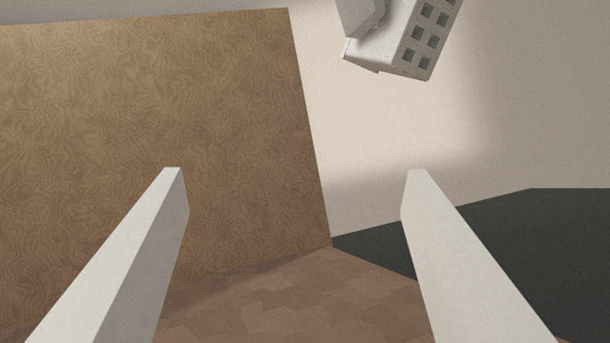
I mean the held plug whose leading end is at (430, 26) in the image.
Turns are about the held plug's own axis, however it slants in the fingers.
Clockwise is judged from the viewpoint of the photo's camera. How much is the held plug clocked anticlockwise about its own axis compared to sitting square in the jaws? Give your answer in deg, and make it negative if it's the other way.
-14
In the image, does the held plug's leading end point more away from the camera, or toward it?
toward
